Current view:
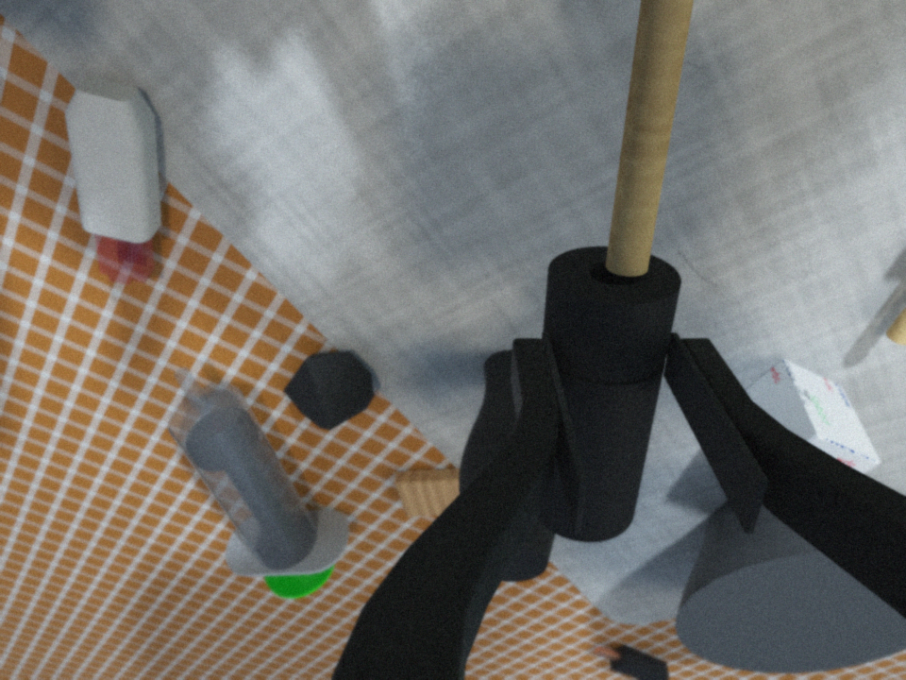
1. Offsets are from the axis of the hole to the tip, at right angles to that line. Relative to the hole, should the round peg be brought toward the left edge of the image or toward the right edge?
It should be brought toward the left edge.
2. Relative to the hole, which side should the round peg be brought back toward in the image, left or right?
Left
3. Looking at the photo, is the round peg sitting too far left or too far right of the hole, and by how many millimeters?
Too far right, 1.7 mm
